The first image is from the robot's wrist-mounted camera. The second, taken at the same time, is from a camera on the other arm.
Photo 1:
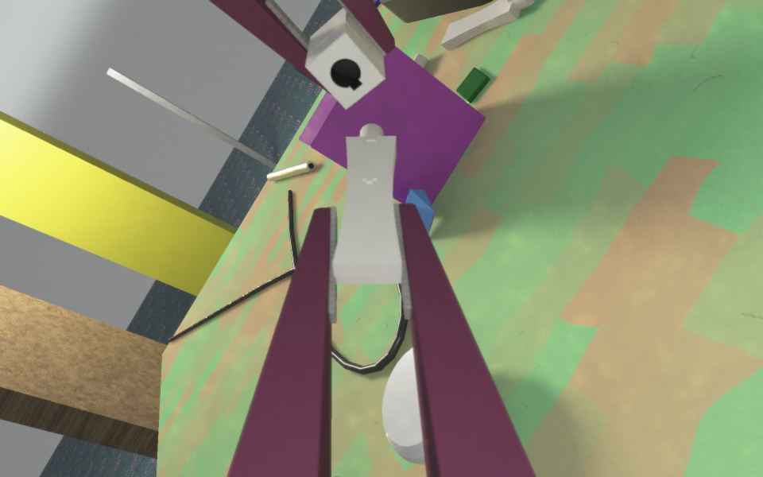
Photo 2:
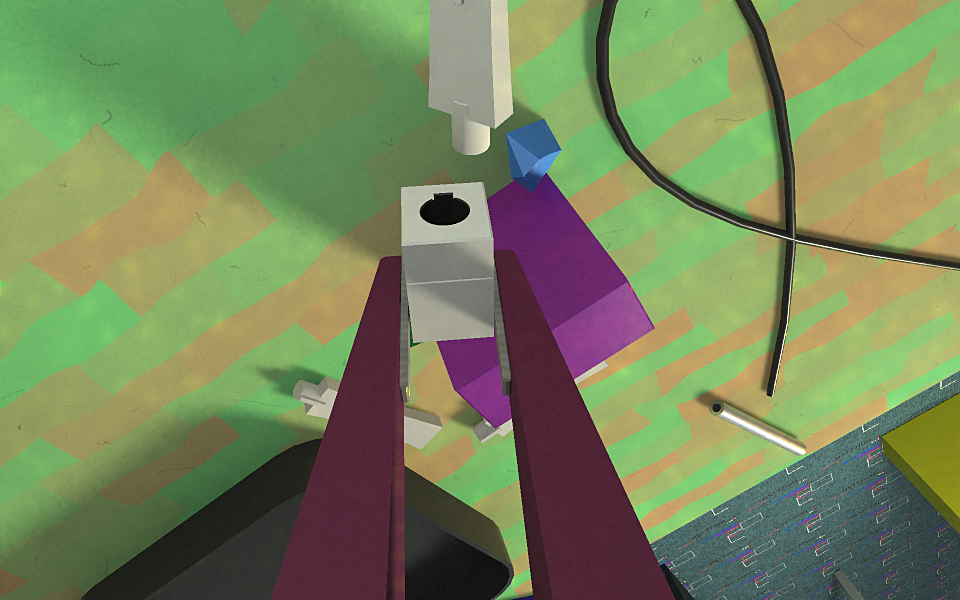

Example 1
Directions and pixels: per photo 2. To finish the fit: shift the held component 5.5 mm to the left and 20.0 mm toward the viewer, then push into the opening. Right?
Not yet. Tilt the held component's rear end 2.8° away from the viewer, pivoting on its tip. Twist it 38.0° anticlockwise, as seen from its rear end. Then make that move, and push it straight in.
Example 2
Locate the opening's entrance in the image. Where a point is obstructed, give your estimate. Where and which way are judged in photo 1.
[345, 73]
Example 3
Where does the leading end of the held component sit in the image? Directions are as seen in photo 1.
[371, 133]
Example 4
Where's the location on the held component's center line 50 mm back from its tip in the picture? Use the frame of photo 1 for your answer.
[368, 231]
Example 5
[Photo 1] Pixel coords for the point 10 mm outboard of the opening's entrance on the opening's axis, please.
[345, 88]
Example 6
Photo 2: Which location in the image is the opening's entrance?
[444, 210]
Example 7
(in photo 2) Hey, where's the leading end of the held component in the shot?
[471, 145]
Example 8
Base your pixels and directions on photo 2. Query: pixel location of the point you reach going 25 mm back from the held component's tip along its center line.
[468, 20]
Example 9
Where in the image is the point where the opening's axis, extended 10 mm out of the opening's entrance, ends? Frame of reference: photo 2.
[441, 161]
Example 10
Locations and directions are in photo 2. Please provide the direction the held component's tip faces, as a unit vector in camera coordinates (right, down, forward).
[0.01, 0.71, 0.71]
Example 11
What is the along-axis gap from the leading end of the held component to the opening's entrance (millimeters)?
1.7 mm
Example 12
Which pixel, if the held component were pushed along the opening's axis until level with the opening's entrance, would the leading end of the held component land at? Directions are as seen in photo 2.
[471, 152]
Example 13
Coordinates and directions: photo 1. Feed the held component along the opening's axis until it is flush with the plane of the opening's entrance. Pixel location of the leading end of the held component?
[371, 130]
